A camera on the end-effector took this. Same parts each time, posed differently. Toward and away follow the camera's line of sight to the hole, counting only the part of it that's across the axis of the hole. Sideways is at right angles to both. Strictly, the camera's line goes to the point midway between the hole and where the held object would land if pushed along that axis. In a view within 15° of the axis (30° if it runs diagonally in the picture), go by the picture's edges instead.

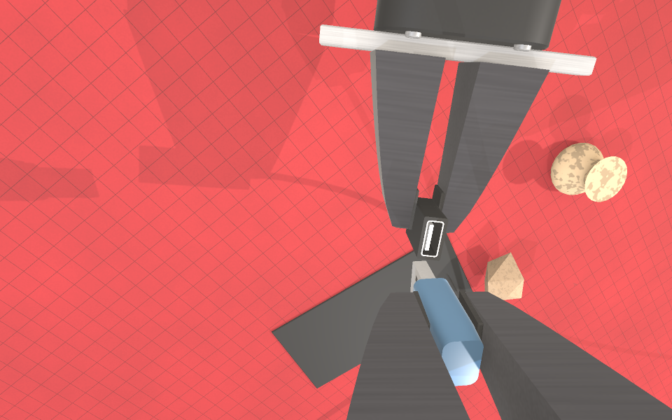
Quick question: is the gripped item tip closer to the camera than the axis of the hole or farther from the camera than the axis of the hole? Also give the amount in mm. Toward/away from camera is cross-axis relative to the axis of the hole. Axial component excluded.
Farther, 5.2 mm

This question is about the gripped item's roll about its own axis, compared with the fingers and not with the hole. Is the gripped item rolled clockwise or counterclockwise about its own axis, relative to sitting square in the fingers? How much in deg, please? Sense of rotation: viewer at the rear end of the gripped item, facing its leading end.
0°

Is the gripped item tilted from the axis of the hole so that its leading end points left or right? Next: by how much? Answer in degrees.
Left, 2°
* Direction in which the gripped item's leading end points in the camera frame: [-0.08, -0.40, 0.91]

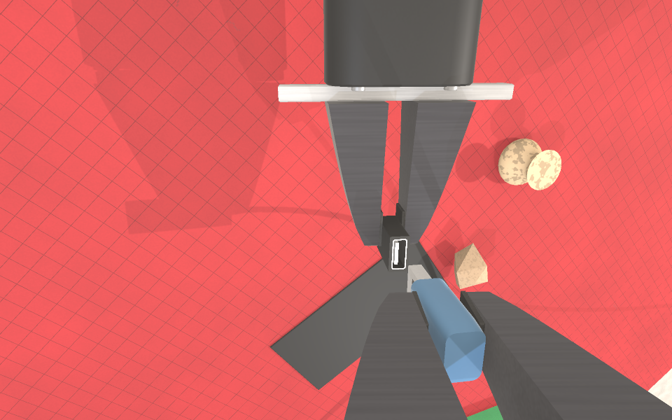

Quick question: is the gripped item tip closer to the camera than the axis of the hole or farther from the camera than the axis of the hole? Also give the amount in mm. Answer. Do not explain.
Closer, 4.9 mm

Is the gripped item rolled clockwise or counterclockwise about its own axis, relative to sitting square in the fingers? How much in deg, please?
0°

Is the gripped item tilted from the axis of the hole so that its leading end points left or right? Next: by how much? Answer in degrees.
Left, 2°
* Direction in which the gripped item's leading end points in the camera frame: [-0.12, -0.31, 0.94]
